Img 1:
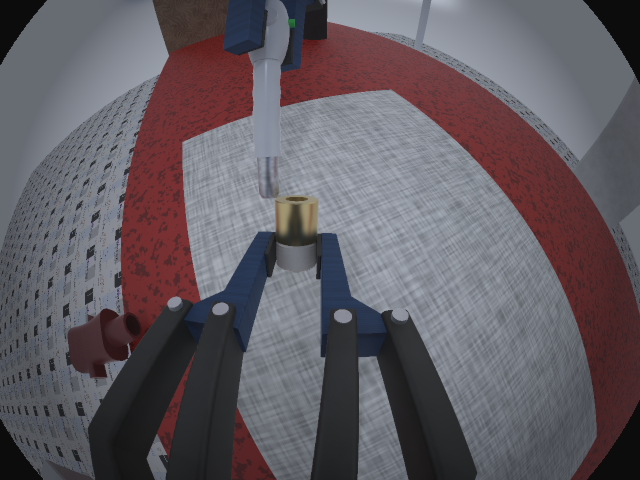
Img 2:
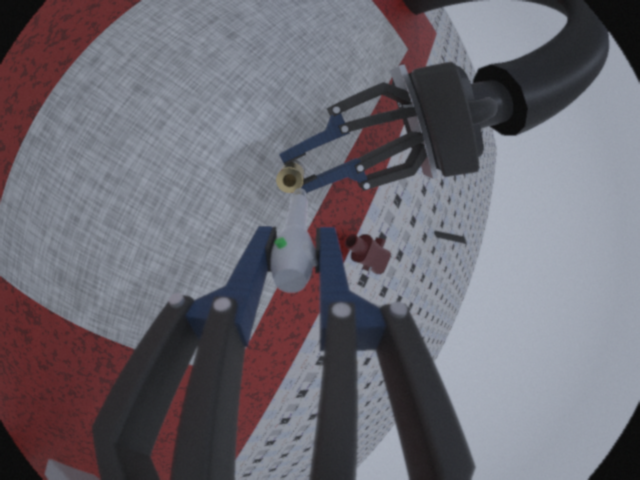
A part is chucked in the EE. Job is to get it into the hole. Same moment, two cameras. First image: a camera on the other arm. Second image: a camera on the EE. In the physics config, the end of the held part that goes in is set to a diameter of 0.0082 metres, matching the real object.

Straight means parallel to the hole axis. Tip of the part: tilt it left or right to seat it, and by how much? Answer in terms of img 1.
Left by 2°
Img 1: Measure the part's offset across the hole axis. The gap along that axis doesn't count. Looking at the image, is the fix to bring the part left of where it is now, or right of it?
The fix is to bring it right.
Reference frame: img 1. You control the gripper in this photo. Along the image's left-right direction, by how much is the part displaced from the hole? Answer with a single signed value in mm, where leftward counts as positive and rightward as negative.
+11 mm
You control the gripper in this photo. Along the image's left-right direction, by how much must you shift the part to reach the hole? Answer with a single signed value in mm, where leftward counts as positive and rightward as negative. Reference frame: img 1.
-11 mm
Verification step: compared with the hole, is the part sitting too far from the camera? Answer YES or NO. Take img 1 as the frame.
NO
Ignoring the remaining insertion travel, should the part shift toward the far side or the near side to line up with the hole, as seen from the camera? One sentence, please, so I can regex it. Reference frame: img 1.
It should shift toward the far side.
